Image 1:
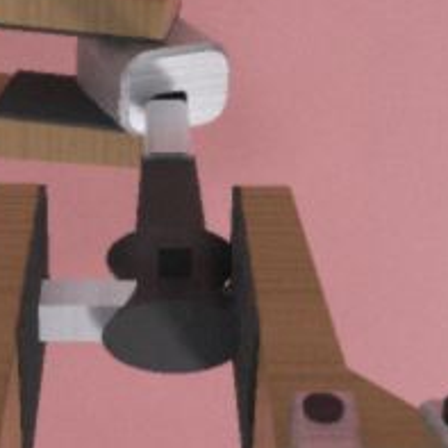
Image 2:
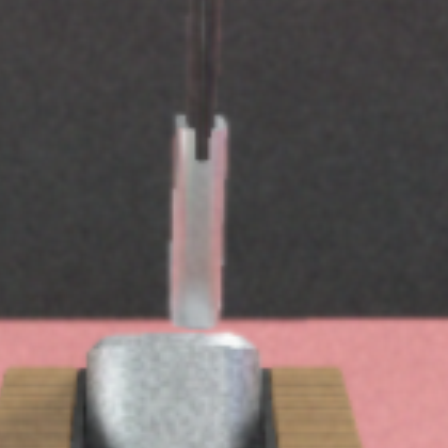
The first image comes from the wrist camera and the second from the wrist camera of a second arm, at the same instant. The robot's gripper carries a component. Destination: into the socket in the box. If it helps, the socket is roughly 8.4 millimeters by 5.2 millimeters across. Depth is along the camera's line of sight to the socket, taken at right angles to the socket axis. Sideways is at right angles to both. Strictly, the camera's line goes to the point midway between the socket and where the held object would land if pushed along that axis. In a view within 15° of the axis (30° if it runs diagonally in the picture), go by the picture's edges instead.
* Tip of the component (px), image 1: (166, 111)
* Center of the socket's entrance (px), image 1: (168, 104)
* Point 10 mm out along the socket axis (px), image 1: (193, 125)
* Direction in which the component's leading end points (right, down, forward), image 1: [-0.01, -0.41, 0.91]
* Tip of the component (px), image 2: (194, 317)
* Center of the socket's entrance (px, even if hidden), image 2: (194, 344)
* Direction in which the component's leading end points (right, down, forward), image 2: [-0.03, 0.98, 0.21]
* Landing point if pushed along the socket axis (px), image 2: (194, 342)
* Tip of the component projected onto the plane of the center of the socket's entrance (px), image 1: (160, 105)

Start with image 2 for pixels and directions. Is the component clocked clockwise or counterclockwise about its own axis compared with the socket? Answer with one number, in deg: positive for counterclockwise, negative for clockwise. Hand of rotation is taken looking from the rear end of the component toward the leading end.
2

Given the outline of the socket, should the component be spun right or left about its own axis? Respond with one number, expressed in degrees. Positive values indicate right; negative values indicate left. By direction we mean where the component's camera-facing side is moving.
-2

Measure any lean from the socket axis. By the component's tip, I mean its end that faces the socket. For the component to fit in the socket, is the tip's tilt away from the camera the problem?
Yes

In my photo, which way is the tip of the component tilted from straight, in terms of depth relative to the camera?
Away from the camera

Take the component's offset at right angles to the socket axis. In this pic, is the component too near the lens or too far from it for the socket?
Too near

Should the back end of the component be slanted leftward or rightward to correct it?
It should be slanted leftward.

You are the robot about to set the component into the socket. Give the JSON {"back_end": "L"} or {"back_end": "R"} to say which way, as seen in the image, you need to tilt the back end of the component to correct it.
{"back_end": "L"}

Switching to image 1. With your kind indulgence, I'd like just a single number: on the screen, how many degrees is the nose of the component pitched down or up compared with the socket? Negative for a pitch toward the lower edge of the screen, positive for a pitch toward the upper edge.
+19°

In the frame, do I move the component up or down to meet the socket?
up

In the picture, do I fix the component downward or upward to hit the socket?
Fix it upward in the picture.
